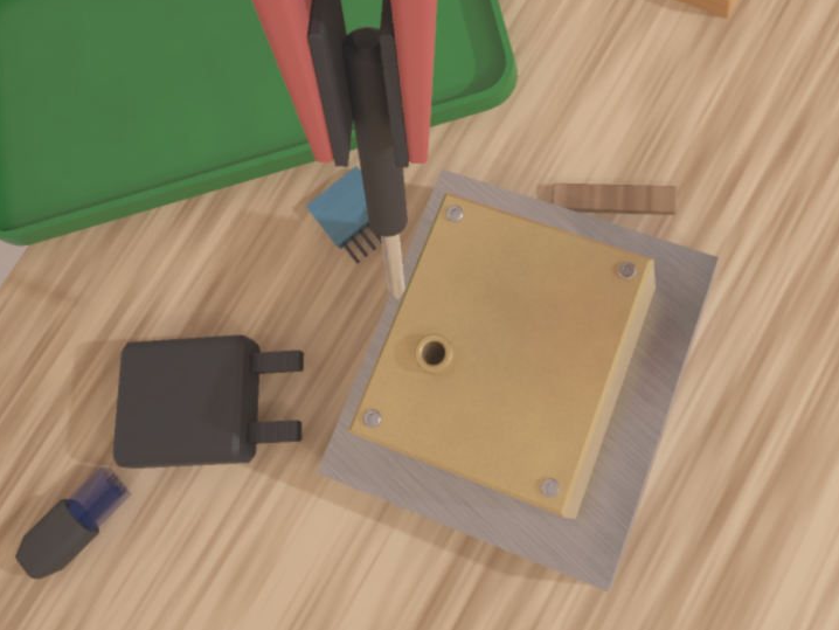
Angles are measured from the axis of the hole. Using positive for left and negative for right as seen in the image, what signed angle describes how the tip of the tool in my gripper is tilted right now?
10.7°

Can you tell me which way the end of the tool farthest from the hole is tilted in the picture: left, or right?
Right

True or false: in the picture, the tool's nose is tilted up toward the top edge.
False

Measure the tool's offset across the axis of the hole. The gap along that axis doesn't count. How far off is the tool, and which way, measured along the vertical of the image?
9.6 mm toward the top

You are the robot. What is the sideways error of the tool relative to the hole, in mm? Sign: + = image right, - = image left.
-3.9 mm

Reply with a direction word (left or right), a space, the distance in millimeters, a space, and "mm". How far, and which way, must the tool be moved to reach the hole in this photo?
right 3.9 mm
